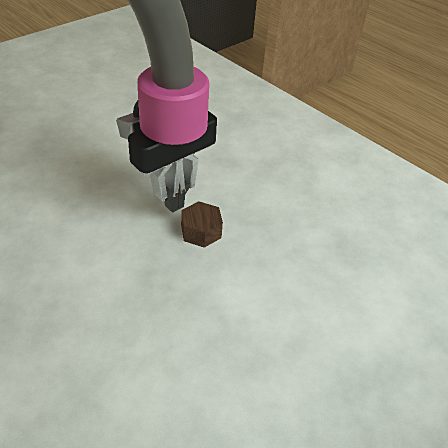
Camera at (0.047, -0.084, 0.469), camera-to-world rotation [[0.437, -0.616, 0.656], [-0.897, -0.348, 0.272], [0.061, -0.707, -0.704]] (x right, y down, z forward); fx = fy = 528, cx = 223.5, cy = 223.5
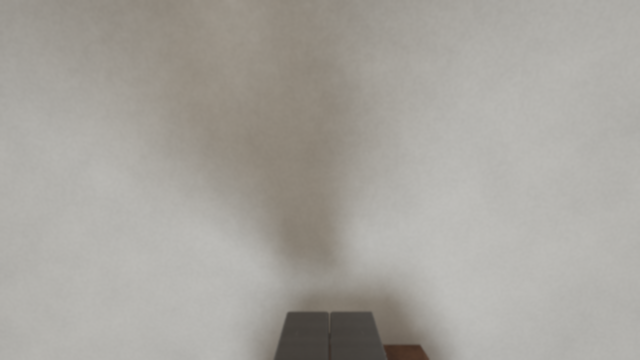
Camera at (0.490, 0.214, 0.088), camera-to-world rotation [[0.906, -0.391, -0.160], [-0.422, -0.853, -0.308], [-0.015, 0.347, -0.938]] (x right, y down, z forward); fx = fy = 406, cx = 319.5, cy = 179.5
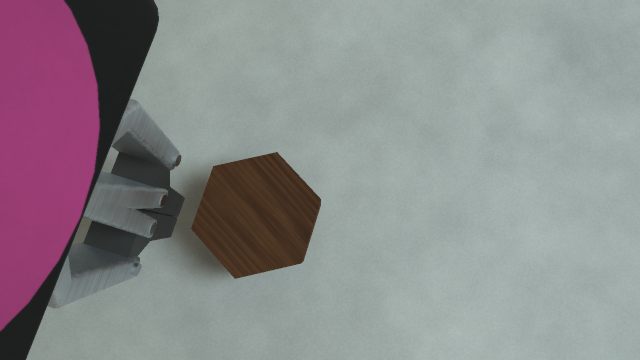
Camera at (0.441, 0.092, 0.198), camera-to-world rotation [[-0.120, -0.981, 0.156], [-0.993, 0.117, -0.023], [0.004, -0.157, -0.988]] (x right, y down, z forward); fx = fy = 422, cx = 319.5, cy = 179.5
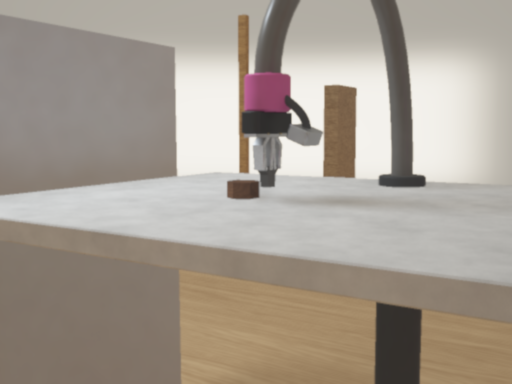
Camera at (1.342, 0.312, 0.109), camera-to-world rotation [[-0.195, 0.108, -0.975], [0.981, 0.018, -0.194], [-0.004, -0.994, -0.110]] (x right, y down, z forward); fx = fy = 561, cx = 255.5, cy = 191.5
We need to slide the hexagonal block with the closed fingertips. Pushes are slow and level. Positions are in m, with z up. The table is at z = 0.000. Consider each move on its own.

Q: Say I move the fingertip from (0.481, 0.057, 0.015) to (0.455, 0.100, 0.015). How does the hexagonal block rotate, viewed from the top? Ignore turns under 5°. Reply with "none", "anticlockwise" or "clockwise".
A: clockwise

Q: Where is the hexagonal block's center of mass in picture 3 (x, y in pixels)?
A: (260, 216)

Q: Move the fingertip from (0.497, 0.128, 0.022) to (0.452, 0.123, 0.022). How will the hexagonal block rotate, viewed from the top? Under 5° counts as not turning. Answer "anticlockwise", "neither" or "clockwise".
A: anticlockwise

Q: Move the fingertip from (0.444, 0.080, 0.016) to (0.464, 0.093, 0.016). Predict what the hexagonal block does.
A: It slides, and turns counterclockwise by about 15° (seen from above).

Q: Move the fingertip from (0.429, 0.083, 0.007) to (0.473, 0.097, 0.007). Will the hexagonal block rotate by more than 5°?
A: Yes.

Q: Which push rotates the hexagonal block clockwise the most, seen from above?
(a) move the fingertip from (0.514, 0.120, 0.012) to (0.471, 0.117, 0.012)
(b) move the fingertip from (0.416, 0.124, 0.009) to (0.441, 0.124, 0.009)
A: (b)
